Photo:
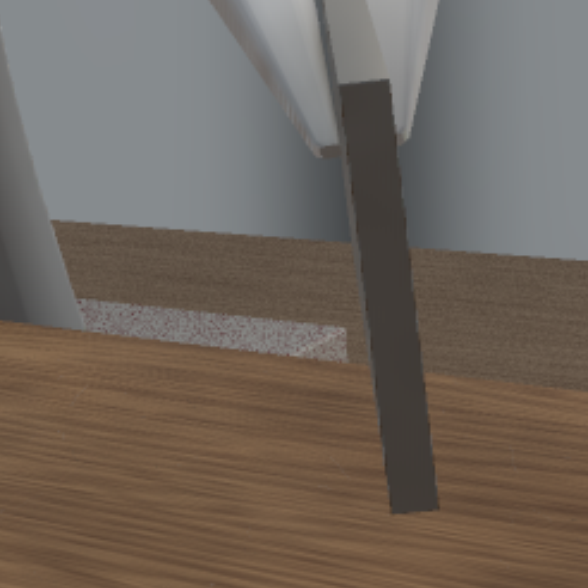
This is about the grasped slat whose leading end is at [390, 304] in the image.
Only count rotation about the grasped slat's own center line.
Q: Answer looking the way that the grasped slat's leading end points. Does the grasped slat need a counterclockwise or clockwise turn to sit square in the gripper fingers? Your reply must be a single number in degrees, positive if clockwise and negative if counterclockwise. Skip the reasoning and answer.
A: 4
